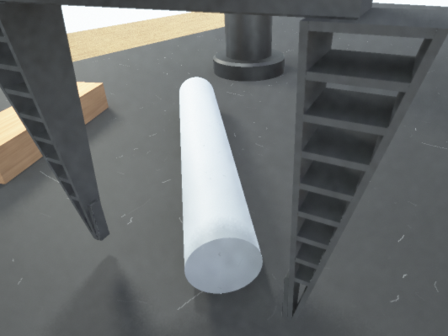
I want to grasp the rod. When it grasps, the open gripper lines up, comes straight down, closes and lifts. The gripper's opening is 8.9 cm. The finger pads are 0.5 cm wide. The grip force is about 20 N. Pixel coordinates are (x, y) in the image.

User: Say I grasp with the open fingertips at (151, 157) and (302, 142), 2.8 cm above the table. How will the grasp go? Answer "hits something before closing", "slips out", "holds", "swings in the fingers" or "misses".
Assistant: slips out
